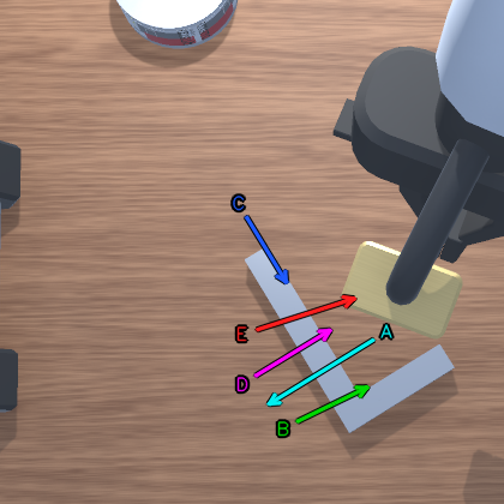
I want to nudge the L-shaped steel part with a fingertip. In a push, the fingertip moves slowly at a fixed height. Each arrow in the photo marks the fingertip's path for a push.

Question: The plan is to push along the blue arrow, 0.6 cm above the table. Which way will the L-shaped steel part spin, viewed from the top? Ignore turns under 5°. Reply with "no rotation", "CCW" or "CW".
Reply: no rotation
